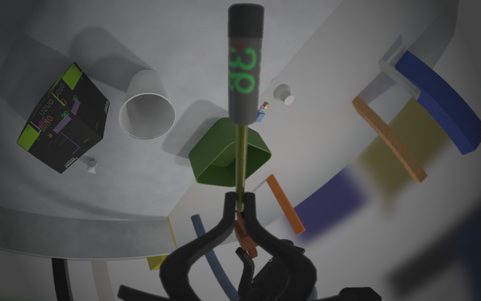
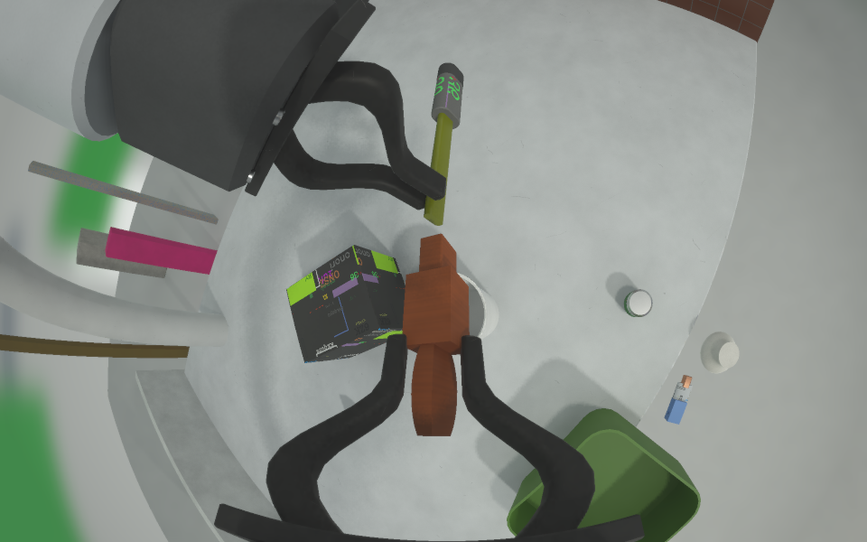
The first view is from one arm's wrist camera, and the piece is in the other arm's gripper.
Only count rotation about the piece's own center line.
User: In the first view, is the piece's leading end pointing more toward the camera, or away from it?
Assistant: Toward
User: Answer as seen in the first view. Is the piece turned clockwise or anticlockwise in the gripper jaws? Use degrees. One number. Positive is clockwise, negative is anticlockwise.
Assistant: 25
